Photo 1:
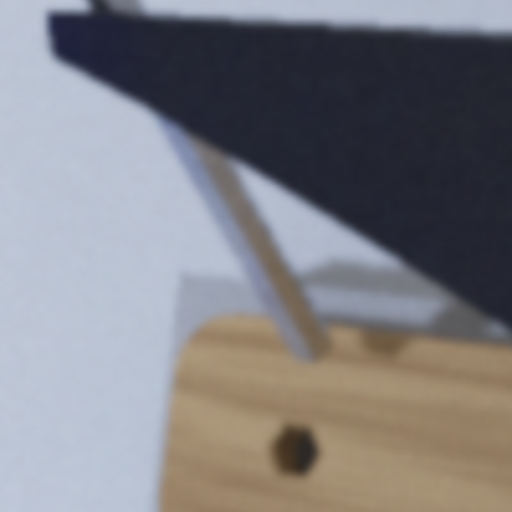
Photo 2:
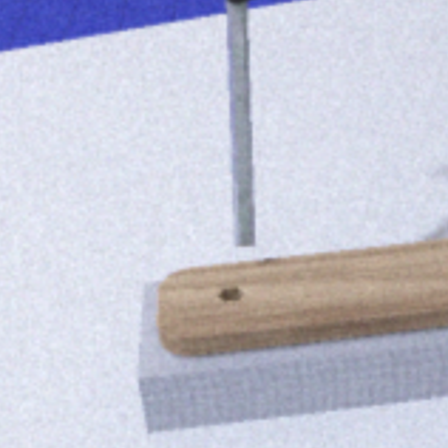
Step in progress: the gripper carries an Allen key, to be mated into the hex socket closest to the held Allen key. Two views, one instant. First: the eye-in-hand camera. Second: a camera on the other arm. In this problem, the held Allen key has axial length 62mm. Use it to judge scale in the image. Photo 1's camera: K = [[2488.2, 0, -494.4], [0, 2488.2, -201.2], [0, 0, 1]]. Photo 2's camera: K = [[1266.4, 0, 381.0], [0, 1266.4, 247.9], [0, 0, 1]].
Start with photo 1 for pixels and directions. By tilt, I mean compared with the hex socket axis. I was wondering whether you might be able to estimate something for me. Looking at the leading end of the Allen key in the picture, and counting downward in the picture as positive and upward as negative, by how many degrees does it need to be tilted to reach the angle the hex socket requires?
-28°
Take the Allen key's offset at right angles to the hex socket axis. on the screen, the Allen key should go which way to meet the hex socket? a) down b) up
a
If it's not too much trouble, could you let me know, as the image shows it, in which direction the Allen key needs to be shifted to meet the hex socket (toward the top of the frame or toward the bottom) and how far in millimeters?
Toward the bottom of the frame, 8.9 mm
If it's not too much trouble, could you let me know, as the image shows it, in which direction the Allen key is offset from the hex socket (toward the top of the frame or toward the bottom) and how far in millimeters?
Toward the top of the frame, 8.9 mm
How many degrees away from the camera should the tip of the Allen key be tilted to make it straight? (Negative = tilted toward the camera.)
-3°
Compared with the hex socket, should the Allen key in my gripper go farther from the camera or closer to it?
It should go farther from the camera.
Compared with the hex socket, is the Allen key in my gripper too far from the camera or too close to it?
It's too close to the camera.
